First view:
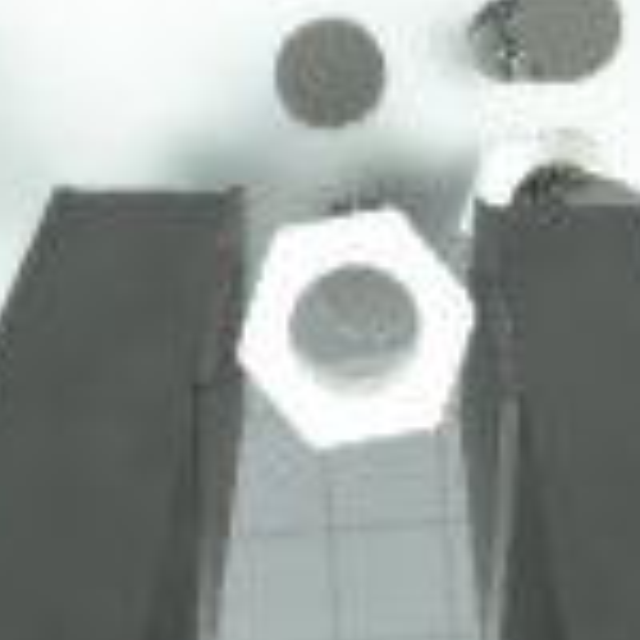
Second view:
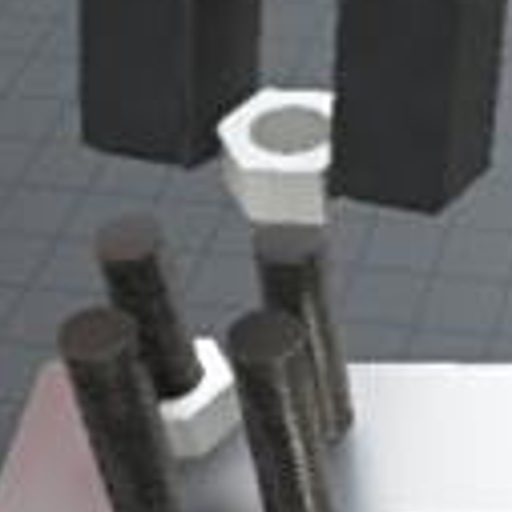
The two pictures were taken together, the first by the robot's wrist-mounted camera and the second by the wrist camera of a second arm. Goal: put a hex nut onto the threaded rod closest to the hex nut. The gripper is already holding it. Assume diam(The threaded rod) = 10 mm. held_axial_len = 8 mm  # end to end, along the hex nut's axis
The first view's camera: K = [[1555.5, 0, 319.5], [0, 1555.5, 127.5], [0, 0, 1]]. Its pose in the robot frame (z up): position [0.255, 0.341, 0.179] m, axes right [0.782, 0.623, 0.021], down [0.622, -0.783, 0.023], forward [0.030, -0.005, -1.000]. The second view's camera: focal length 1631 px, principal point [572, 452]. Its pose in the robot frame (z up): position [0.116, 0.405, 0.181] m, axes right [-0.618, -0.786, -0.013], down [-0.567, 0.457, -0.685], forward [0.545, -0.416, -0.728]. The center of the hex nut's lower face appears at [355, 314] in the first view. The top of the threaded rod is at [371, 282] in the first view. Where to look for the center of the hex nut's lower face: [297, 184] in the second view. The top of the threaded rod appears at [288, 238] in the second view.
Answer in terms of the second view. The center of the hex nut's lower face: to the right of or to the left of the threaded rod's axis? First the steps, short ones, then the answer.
Leading end at [297, 184], threaded rod at [288, 238]
Gap along the axis ≈ 7.8 mm
Pushed straight on, it lands at [305, 232]
Its miss has a component of 17.8 px right
Scale that way ≈ 7.76 px/mm
Offset = 17.8 / 7.76 = 2.3 mm
Answer: Right
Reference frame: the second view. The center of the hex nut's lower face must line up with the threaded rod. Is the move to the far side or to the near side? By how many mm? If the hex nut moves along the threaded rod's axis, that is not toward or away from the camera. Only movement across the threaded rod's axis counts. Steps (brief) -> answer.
Leading end at [297, 184], threaded rod at [288, 238]
Gap along the axis ≈ 7.8 mm
Pushed straight on, it lands at [305, 232]
Its miss has a component of 3.6 px to the far side
Scale that way ≈ 4.79 px/mm
Offset = 3.6 / 4.79 = 0.8 mm
Answer: 0.8 mm to the near side
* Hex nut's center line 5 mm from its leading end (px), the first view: [355, 324]
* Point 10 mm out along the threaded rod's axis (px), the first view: [378, 297]
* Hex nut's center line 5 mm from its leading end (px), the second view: [293, 152]
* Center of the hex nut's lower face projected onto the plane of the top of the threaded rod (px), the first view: [351, 302]
